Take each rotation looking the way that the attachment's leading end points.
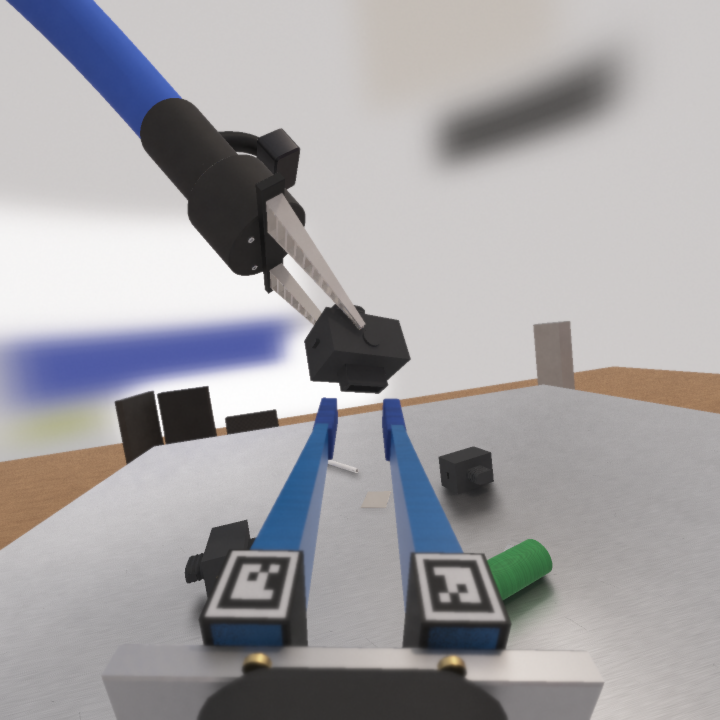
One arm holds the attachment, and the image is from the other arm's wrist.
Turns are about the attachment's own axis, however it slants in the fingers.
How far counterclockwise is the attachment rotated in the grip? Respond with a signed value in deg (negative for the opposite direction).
19

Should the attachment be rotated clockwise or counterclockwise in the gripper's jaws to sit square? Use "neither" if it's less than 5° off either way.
clockwise
